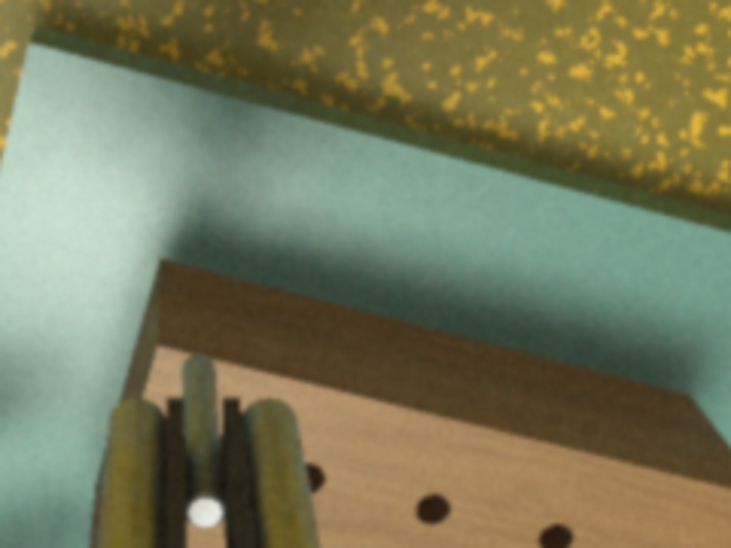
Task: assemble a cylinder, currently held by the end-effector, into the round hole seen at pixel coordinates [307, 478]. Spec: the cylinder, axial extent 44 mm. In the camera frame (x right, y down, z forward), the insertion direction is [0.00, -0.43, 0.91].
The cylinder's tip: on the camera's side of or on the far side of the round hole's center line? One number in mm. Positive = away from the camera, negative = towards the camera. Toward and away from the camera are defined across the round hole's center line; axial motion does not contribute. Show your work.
Tip at (198, 367), round hole at (307, 478)
Gap along the axis ≈ 7.0 mm
Pushed straight in, it lands at (197, 349)
Its miss has a component of 141.7 px towards the camera
Scale that way ≈ 5.67 px/mm
Offset = 141.7 / 5.67 = 25.0 mm
Answer: -25.0
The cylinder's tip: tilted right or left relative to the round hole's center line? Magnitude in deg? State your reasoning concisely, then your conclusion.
Tip at (198, 367)
30 mm back along its center line: (202, 461)
If it were straight, that would be at (202, 461)
The difference has a component of 0.6 px right
At about 7.61 px/mm, that's 0.6 / 7.61 = 0.1 mm
Its back end leans asin(0.1 / 30) = 0° that way
Answer: 0°
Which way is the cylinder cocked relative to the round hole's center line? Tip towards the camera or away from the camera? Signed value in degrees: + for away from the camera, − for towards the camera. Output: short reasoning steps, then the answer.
If it were straight, the cylinder would be seen about 24° from end-on
It's seen about 24° from end-on
Its back end leans 24 - 24 = 0°
Answer: 0
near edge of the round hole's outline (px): (306, 463)
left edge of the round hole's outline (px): (289, 481)
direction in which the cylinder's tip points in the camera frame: [0.00, -0.42, 0.91]
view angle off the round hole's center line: 29°
